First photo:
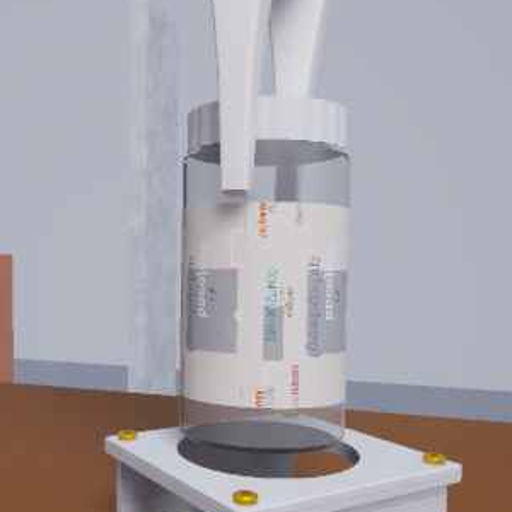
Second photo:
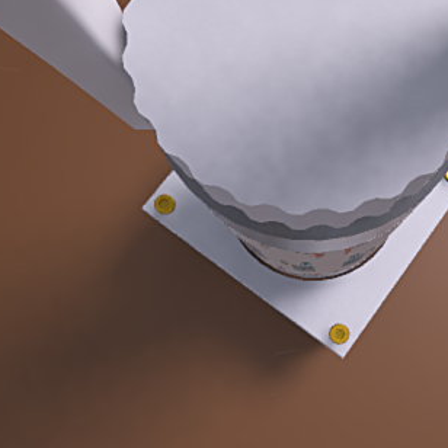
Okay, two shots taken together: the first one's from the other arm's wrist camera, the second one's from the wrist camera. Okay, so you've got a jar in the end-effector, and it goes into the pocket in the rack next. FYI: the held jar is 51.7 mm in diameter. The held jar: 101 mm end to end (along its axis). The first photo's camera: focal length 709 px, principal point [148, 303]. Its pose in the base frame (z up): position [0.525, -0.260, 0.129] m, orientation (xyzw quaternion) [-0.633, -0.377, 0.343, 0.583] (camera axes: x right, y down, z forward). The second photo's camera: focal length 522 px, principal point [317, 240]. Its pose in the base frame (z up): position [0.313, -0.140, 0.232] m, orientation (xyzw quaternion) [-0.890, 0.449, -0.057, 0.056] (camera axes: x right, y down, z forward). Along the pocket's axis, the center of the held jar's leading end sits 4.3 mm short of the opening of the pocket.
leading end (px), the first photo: [260, 435]
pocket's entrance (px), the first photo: [266, 449]
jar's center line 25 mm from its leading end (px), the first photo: [261, 356]
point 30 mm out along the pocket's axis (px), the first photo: [268, 355]
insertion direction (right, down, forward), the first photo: [-0.01, 1.00, 0.08]
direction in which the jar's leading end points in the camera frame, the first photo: [-0.01, 1.00, 0.03]
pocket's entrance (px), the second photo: [313, 194]
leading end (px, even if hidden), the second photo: [313, 197]
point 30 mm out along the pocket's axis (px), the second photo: [317, 168]
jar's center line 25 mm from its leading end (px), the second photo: [313, 178]
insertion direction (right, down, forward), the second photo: [-0.05, 0.15, 0.99]
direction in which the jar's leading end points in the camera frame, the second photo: [0.00, 0.14, 0.99]
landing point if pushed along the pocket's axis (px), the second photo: [313, 200]
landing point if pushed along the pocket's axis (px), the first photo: [259, 448]
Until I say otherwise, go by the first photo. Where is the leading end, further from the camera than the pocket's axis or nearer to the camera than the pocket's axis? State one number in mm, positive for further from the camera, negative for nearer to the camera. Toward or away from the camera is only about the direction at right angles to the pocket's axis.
0.6
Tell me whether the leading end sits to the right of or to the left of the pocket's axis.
left
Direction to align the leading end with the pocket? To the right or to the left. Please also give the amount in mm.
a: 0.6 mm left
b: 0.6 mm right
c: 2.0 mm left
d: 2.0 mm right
d
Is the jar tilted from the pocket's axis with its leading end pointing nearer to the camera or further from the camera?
nearer
